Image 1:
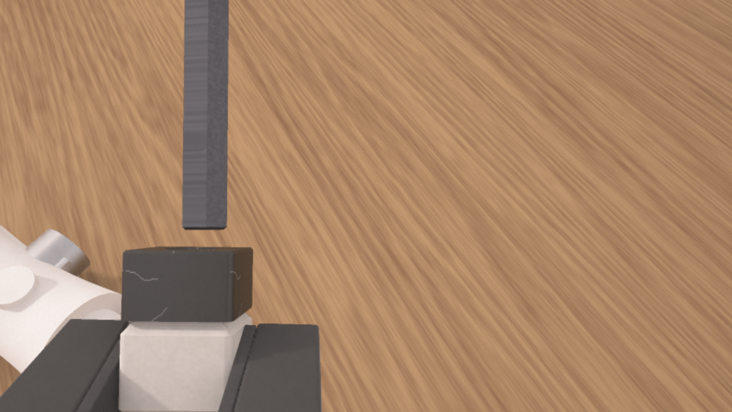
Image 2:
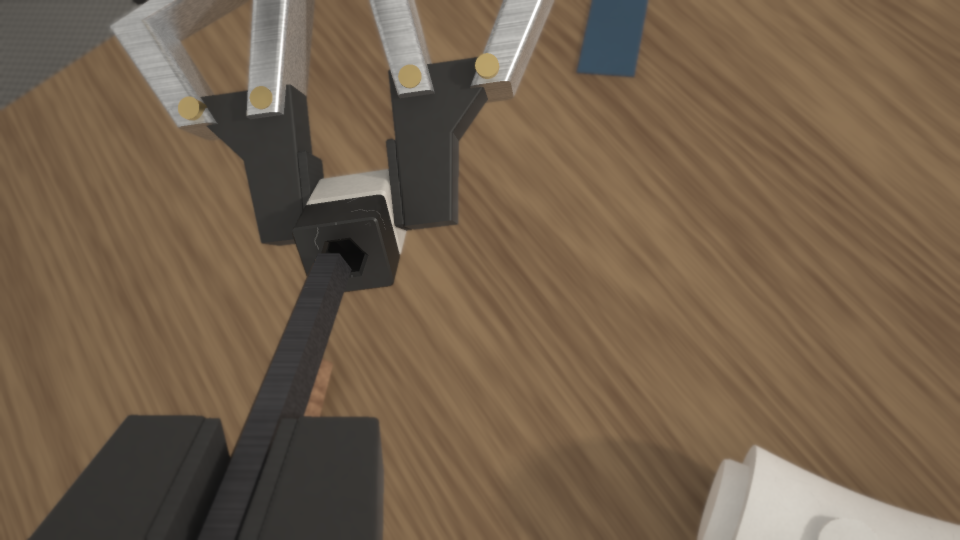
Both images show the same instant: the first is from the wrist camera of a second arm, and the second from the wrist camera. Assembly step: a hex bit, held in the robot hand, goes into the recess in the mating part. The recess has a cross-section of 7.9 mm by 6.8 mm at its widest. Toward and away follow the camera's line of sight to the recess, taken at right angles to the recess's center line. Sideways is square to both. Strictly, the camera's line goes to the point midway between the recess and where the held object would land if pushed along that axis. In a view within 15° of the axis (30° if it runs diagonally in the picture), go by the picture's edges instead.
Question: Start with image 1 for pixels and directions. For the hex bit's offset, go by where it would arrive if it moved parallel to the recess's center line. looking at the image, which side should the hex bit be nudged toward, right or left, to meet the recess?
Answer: left
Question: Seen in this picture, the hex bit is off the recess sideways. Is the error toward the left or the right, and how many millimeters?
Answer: Toward the right, 1.6 mm
